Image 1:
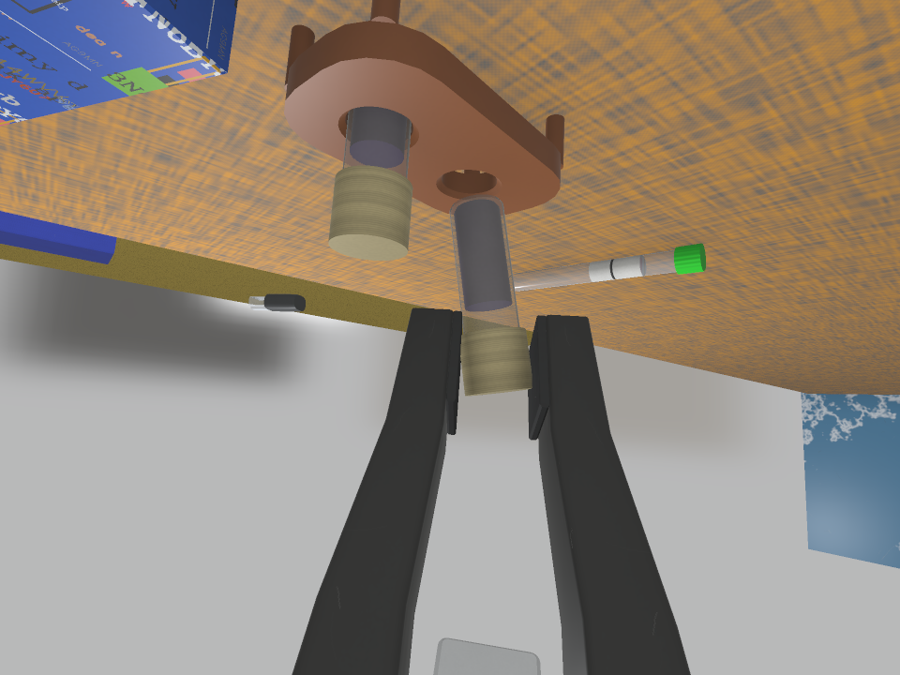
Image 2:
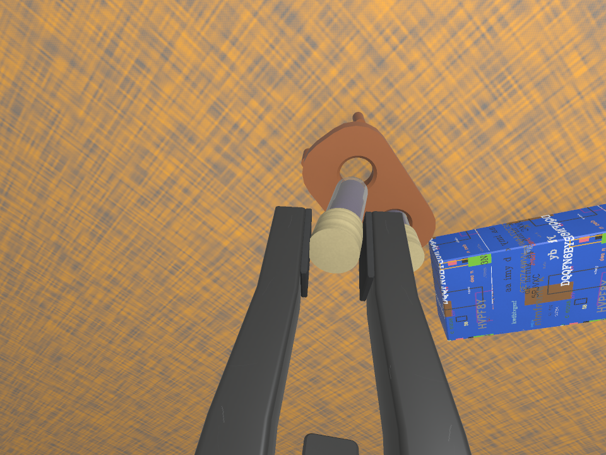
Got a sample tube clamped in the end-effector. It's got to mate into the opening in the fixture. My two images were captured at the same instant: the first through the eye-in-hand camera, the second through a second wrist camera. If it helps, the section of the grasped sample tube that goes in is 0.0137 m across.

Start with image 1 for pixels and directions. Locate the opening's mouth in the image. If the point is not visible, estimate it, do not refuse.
[469, 185]
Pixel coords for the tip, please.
[475, 205]
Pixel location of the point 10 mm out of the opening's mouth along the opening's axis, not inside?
[466, 221]
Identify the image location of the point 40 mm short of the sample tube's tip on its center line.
[495, 361]
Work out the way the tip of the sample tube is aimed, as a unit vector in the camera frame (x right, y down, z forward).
[-0.11, -0.98, 0.15]
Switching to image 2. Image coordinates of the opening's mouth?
[356, 174]
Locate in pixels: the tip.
[351, 190]
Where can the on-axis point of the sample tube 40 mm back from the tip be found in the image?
[336, 239]
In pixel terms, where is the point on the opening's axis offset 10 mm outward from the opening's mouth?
[358, 184]
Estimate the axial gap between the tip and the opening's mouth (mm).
7.3 mm
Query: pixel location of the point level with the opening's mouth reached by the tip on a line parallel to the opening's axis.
[350, 184]
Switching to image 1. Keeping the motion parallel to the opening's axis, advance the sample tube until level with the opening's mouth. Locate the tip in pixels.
[477, 178]
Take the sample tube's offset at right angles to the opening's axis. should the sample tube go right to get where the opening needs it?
no
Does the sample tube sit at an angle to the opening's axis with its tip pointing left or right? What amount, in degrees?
Left, 10°
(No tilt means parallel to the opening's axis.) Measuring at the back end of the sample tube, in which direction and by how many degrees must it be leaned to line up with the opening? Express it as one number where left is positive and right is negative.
+10°
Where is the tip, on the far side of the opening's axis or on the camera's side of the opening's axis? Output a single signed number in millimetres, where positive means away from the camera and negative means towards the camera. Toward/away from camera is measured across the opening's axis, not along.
-4.4
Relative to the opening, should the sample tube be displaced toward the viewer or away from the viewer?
Away from the viewer
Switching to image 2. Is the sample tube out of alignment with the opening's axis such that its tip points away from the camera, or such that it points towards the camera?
Away
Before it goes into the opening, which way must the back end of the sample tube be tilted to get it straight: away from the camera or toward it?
The back end must be tilted 2° away from the camera.
